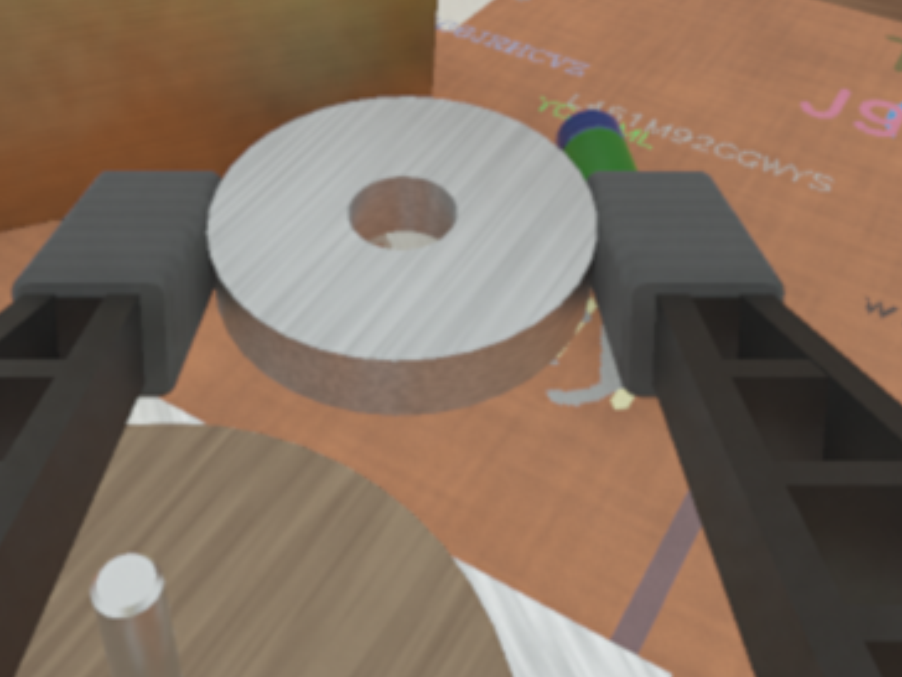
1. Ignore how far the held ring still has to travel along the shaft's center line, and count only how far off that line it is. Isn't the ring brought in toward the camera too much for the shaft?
No
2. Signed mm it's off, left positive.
-27.1 mm
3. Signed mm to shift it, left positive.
27.1 mm
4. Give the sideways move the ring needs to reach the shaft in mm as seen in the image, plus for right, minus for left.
-27.1 mm
